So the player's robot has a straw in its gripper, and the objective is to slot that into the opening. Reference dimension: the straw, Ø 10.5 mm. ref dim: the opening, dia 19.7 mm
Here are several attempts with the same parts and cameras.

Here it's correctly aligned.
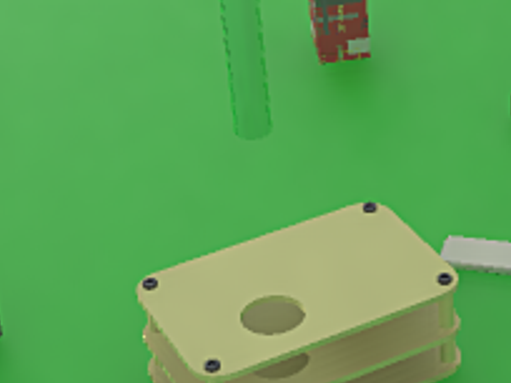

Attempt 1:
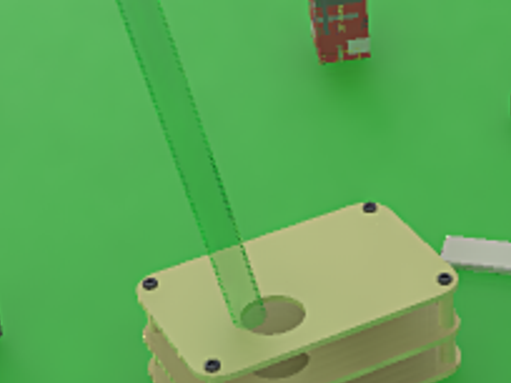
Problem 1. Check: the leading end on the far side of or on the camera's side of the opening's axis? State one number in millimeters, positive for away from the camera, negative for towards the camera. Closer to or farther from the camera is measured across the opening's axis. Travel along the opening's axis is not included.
-1.2
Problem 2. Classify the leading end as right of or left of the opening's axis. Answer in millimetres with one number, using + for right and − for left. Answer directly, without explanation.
-7.0
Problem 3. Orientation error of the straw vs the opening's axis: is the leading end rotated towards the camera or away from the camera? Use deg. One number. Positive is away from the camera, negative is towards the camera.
8.3
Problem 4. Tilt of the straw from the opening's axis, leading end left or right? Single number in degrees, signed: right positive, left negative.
9.1
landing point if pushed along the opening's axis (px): (249, 320)

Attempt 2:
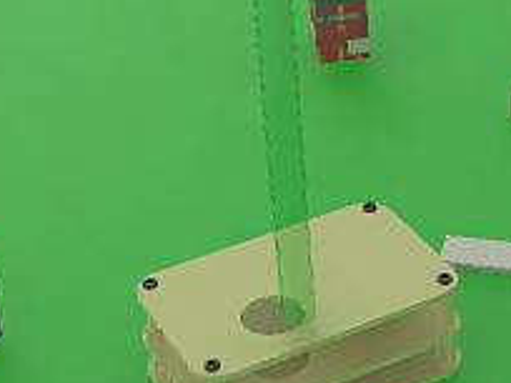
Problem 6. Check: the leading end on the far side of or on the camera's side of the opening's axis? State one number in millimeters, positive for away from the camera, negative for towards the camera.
-4.8
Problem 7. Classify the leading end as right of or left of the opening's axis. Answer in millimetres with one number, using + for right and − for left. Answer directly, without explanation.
7.7
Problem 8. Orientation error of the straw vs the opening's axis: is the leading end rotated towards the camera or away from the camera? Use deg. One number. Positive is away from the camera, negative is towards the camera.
2.3
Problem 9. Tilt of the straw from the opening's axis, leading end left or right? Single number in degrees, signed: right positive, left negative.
-0.6
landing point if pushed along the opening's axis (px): (299, 321)

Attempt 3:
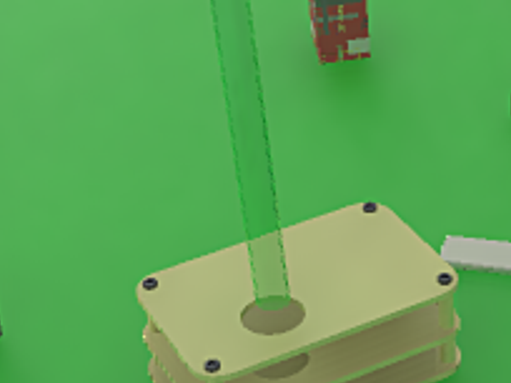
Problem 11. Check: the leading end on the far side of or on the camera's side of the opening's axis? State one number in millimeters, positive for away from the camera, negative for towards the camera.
2.0
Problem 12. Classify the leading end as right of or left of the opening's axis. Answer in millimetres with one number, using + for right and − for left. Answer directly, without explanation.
0.5
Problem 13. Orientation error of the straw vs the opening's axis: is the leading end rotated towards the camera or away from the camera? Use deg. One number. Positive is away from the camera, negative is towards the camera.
0.3
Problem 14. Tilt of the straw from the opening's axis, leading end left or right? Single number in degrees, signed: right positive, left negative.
1.7
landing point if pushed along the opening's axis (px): (274, 310)

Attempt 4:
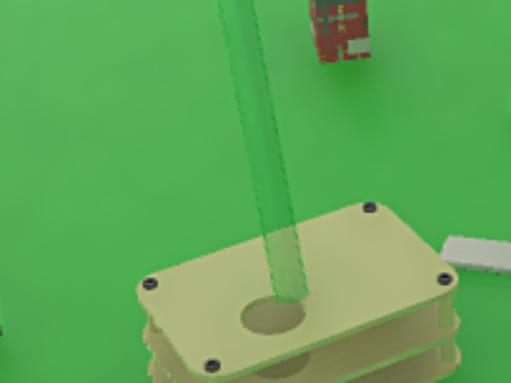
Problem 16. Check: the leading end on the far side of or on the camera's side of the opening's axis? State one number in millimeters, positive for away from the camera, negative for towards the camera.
5.5
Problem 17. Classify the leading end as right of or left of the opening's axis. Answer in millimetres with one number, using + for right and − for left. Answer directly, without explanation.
6.3
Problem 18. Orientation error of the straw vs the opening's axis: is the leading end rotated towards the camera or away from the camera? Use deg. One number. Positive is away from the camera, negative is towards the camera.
-17.8
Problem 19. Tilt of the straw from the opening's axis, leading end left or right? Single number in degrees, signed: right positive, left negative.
4.9
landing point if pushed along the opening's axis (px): (292, 301)

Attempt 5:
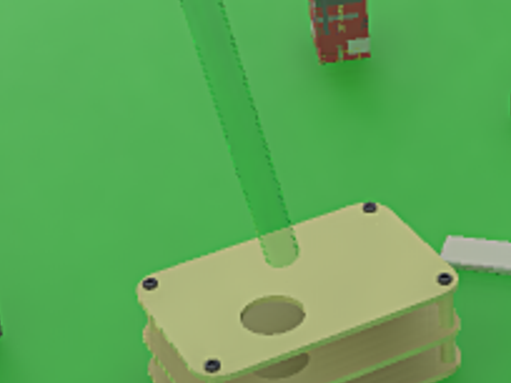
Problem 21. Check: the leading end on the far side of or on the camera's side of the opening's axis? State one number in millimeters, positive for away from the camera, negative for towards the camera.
-1.2
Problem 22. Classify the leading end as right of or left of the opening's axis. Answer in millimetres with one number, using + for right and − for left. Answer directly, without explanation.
4.6
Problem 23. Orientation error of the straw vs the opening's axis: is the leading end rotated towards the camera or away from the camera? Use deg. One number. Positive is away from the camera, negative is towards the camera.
5.5
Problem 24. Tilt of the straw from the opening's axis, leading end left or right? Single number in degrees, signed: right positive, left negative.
9.3
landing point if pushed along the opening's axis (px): (288, 315)

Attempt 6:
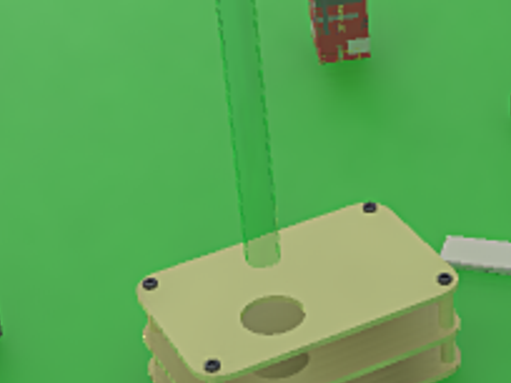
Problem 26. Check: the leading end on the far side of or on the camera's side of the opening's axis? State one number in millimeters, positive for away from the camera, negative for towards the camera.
-2.5
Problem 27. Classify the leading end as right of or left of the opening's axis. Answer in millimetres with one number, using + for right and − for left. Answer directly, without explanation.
-1.1
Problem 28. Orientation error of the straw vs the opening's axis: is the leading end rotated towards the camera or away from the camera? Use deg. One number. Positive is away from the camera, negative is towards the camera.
0.0
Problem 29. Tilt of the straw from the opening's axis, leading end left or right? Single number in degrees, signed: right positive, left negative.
0.0
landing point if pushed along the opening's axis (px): (269, 320)

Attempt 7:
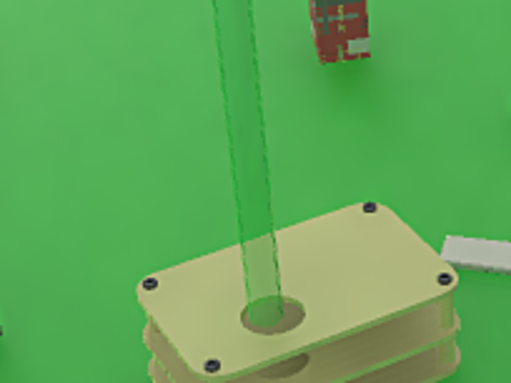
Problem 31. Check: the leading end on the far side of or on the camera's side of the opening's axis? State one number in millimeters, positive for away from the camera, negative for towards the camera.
-0.7
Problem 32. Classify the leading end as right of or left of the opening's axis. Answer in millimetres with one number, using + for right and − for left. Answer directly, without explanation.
-2.0
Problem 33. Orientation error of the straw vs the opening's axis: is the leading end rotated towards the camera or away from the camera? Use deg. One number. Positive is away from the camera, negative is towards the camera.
-0.1
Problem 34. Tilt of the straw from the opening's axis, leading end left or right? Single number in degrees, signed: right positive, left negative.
0.0
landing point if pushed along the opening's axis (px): (266, 317)
